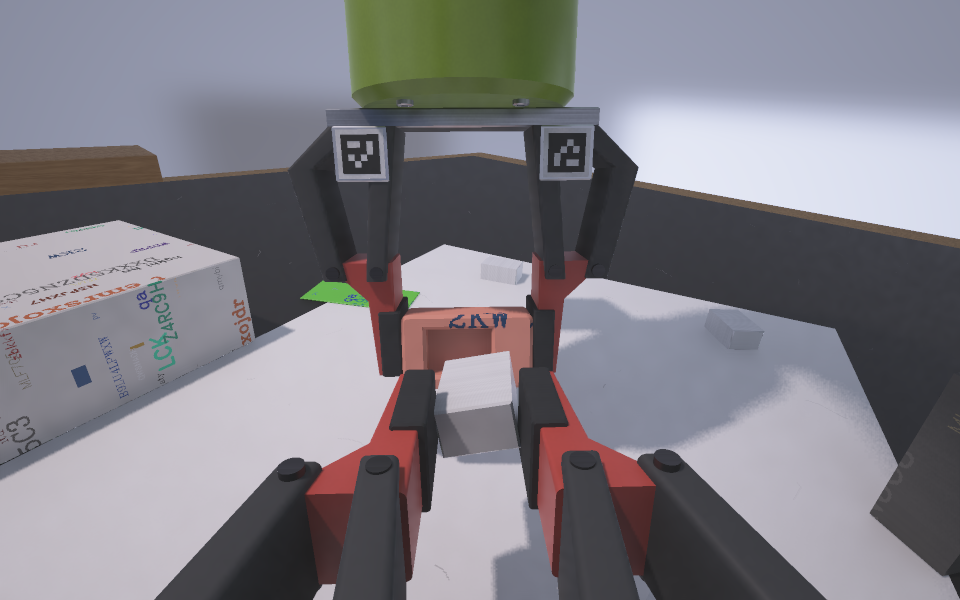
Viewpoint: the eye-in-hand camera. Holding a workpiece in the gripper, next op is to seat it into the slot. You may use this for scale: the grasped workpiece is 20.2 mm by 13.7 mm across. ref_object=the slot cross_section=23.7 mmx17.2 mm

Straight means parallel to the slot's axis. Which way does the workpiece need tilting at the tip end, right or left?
Left

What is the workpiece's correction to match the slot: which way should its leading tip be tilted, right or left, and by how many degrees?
Left, 3 degrees

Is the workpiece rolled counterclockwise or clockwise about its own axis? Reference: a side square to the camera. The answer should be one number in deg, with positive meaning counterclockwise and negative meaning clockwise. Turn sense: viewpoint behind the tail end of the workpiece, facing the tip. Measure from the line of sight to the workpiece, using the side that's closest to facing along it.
15

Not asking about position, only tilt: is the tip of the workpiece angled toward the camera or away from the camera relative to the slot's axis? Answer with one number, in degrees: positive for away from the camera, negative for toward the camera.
-8

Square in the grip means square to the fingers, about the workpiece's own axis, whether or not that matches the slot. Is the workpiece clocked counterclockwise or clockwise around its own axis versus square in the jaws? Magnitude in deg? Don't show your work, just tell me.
Counterclockwise, 10 degrees

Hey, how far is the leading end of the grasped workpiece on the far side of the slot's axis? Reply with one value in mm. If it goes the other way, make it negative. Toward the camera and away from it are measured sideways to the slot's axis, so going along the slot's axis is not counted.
0.7

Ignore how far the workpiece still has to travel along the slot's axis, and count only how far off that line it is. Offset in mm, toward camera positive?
-0.7 mm

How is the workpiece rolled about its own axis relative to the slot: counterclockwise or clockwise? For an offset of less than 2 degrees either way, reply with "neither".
Counterclockwise

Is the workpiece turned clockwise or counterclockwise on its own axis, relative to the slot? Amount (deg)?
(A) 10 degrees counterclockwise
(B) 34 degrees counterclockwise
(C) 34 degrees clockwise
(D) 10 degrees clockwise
A

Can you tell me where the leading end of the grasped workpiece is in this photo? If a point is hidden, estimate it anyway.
[481, 374]

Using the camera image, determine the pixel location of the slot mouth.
[459, 353]

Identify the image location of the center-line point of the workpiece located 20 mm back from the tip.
[478, 408]

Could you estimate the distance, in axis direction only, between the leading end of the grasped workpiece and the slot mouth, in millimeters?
21.9 mm

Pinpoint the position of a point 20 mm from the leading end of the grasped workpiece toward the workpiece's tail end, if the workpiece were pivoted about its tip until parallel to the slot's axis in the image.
[482, 398]

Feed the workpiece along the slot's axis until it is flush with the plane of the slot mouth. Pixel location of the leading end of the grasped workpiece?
[479, 354]
